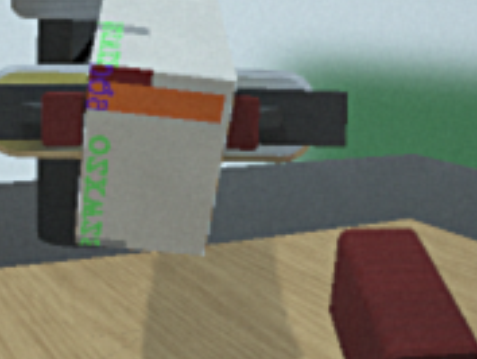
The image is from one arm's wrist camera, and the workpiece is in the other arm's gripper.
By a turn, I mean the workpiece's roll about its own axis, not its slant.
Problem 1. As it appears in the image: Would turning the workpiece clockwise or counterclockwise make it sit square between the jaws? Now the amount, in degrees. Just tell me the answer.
6 deg counterclockwise
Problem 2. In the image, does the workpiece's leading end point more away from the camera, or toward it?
Toward
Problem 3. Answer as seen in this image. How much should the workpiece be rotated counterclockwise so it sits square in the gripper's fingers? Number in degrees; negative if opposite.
+6
